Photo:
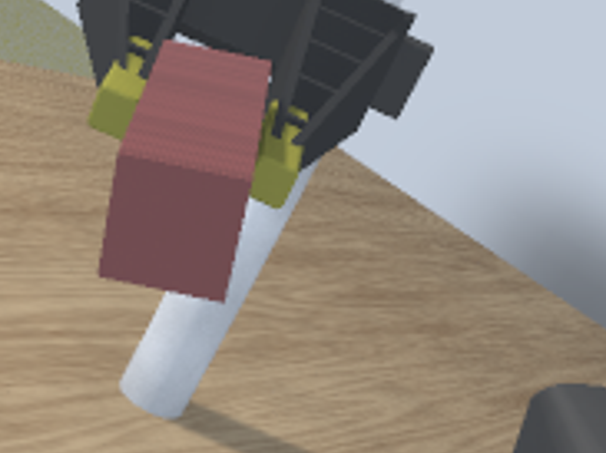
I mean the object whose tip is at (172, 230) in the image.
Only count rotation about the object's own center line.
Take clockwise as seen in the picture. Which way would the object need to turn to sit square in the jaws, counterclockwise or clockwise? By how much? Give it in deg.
clockwise, 11.9 deg
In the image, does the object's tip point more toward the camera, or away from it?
toward
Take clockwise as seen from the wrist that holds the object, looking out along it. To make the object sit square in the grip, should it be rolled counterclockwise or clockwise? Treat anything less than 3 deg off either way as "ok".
counterclockwise
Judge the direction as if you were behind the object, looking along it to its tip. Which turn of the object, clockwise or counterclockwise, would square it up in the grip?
counterclockwise
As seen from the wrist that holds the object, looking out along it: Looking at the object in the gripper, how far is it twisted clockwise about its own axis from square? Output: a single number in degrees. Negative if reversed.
+11.9
